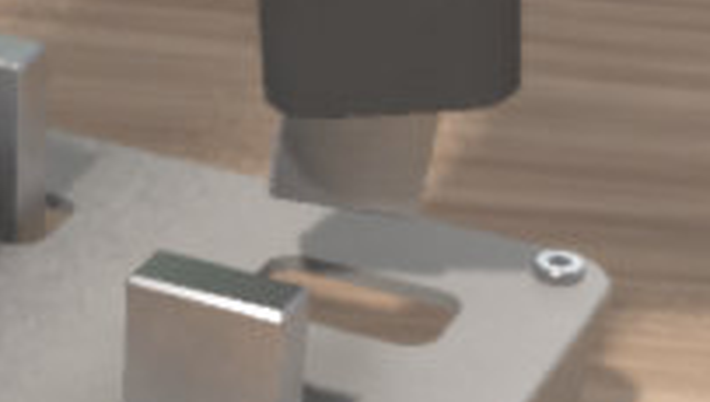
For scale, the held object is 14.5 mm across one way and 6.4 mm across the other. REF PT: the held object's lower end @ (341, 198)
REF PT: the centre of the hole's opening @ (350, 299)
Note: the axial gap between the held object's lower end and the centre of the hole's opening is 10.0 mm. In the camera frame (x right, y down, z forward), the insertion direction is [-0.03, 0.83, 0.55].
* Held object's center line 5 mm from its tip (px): (351, 149)
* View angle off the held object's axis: 69 degrees
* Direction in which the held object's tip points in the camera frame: [-0.16, 0.86, 0.48]
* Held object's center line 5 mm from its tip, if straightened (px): (345, 150)
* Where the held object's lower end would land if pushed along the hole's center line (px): (333, 290)
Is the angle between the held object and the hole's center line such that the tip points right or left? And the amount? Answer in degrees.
7 degrees left
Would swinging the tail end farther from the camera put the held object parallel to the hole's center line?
No
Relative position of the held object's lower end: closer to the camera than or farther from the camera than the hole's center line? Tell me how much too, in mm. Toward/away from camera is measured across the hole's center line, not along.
2 mm farther
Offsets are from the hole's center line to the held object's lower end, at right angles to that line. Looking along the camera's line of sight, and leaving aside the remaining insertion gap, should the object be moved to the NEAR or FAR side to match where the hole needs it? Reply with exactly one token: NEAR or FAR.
NEAR
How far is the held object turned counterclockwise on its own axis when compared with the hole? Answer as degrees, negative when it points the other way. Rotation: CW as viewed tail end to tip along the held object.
23
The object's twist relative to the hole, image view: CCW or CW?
CCW
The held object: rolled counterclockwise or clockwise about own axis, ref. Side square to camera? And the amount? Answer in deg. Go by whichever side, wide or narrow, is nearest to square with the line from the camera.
6 degrees counterclockwise
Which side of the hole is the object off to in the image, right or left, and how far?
Left, 2 mm
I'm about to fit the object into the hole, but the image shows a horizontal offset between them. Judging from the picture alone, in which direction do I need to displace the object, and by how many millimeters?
Right, 2 mm.
